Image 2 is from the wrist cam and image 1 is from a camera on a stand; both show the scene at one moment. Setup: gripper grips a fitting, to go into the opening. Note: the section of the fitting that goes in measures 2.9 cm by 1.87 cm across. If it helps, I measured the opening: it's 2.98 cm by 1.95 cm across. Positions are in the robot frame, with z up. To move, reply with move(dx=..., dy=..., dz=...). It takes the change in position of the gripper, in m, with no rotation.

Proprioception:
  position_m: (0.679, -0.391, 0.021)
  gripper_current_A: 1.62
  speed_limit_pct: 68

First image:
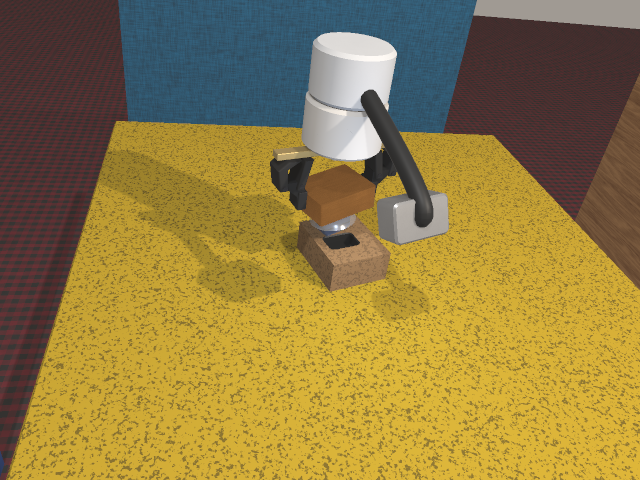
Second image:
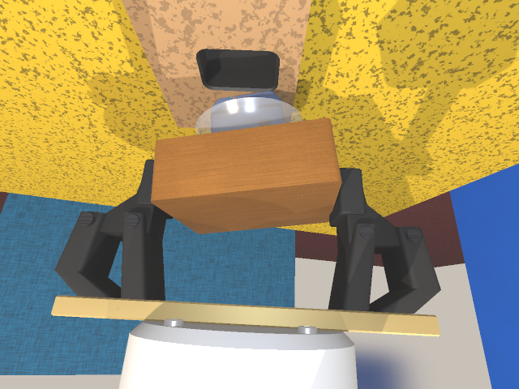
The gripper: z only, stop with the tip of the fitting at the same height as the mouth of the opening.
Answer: move(dx=0.000, dy=0.000, dz=-0.007)

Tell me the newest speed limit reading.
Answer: 68%
